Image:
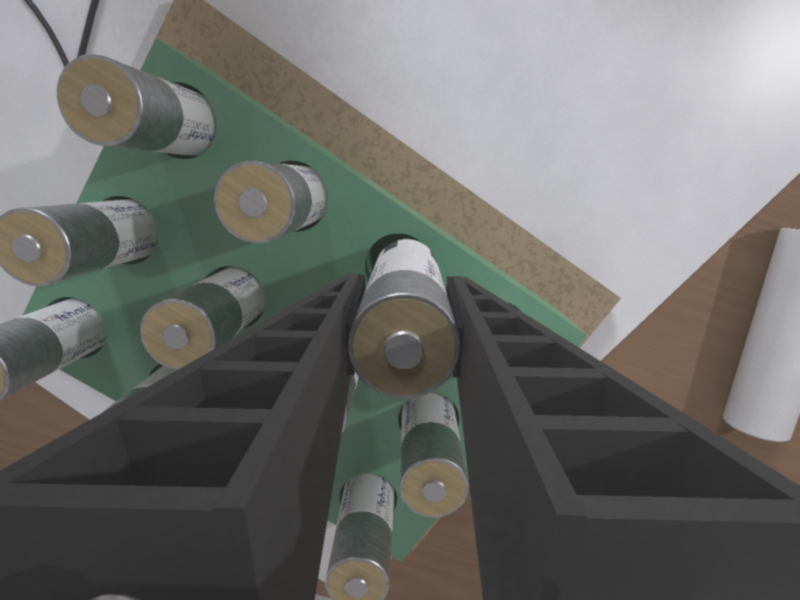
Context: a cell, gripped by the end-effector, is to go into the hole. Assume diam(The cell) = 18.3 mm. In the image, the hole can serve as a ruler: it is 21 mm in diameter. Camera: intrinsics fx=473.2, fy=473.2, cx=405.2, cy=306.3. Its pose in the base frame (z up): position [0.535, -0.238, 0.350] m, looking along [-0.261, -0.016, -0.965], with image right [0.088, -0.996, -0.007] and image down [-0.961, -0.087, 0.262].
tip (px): (406, 270)
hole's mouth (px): (398, 267)
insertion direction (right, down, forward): [0.01, -0.26, 0.97]
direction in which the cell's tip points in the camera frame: [0.01, -0.27, 0.96]
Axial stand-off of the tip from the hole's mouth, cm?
Can't tell exactly when looking along the axis: probably 0.00 to 1.30 cm. A look from the side would help.
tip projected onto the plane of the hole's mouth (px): (406, 265)
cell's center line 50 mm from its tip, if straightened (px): (405, 319)
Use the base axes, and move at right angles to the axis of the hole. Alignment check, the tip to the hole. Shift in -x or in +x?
-x
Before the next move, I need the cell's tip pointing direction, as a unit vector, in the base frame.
[0.01, 0.00, -1.00]
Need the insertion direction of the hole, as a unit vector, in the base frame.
[0.00, 0.00, -1.00]
